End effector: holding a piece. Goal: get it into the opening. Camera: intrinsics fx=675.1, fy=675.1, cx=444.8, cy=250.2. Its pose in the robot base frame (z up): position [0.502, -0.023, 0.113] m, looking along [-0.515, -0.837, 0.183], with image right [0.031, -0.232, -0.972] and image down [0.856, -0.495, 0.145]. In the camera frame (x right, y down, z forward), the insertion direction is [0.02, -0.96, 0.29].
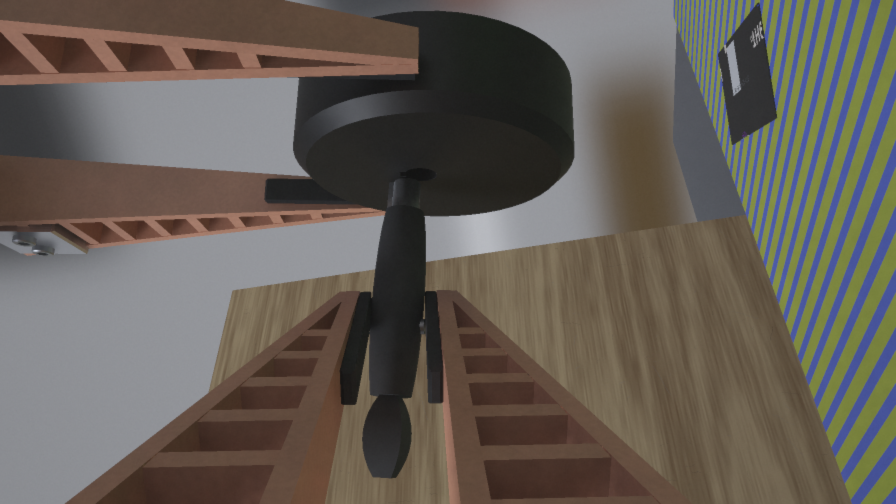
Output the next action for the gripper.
Swing the piece's tail end 2 degrees right, pivoting on its tip. Turn it 11 degrees clockwise, as seen from its tail end. Shift the piece 2.4 mm right and 3.5 mm to the near side. Then push it straight in.
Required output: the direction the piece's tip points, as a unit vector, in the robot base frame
[-0.97, 0.21, -0.14]
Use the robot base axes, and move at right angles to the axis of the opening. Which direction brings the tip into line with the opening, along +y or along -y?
+y
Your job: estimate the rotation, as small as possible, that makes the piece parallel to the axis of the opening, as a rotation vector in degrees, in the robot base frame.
[1, 2, -1]
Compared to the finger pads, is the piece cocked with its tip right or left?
right
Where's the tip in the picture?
[407, 183]
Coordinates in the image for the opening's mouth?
[420, 174]
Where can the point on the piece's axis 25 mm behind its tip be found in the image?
[397, 313]
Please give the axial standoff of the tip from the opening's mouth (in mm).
0.3
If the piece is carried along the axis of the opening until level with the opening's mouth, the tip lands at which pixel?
[407, 181]
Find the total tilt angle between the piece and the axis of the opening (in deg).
2
